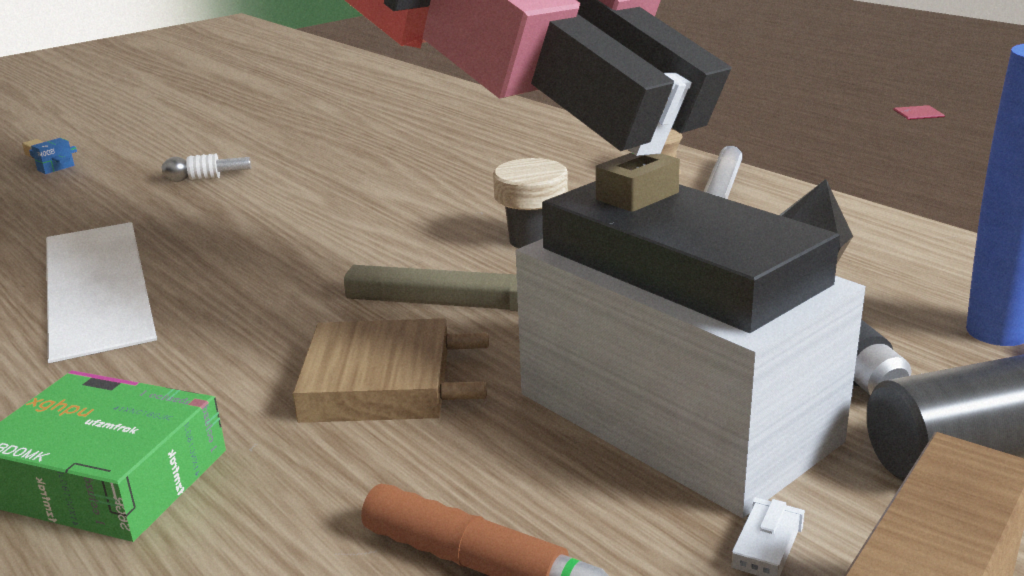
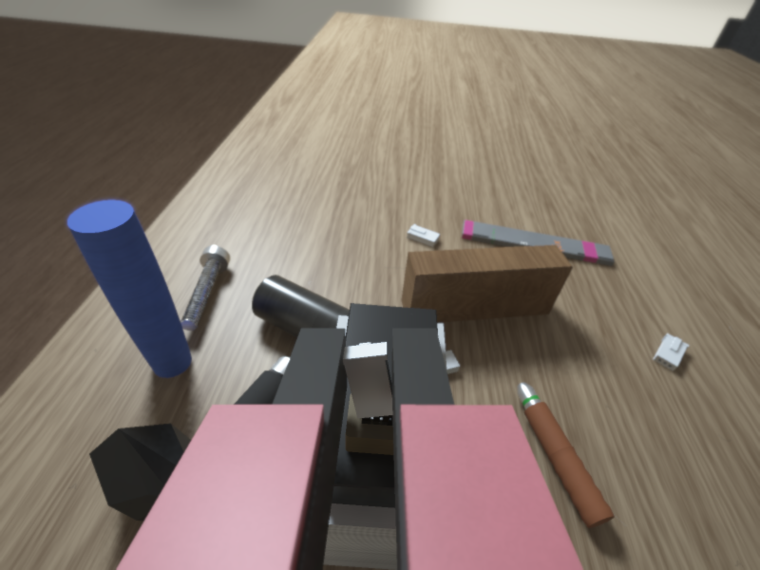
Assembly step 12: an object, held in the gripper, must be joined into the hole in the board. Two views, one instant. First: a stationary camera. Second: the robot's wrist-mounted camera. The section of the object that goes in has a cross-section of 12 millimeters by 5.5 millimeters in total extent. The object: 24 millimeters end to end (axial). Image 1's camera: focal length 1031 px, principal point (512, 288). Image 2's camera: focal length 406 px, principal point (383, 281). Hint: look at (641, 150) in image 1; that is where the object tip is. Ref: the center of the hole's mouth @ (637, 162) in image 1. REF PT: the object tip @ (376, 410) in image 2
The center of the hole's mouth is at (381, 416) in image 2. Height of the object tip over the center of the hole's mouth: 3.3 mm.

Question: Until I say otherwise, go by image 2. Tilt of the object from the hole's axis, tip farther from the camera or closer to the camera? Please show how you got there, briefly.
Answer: Tip at (376, 410)
20 mm back along its center line: (366, 360)
If it were straight, that would be at (380, 375)
The difference has a component of 14.8 px farther from the camera
At about 2.89 px/mm, that's 14.8 / 2.89 = 5.1 mm
Its top leans asin(5.1 / 20) = 15° that way, so its tip points closer to the camera
So: closer
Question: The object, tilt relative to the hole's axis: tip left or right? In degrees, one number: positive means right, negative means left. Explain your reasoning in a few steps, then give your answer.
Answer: Tip at (376, 410)
20 mm back along its center line: (366, 360)
If it were straight, that would be at (380, 375)
The difference has a component of 16.6 px left
At about 3.43 px/mm, that's 16.6 / 3.43 = 4.8 mm
Its top leans asin(4.8 / 20) = 14° that way, so its tip points right
So: 14
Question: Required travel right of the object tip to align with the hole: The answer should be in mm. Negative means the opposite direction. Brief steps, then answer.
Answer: Tip at (376, 410), hole at (381, 416)
Gap along the axis ≈ 3.3 mm
Pushed straight in, it lands at (376, 415)
Its miss has a component of 5.3 px left
Scale that way ≈ 3.08 px/mm
Offset = 5.3 / 3.08 = 1.7 mm
So: 1.7
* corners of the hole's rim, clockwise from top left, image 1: (616, 165), (644, 155), (659, 159), (631, 170)
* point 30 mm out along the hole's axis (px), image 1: (639, 63)
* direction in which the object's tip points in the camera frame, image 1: [-0.31, 0.83, 0.47]
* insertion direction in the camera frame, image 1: [0.04, 0.89, 0.45]
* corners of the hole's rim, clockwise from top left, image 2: (363, 406), (401, 409), (400, 426), (361, 423)
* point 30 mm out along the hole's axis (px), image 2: (388, 361)
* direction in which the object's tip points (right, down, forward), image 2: [0.15, 0.88, 0.44]
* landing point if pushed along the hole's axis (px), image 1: (641, 161)
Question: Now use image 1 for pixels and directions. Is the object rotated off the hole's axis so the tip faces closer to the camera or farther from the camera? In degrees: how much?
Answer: 0 degrees
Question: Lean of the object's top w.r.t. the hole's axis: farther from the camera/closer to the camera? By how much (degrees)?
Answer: 0 degrees
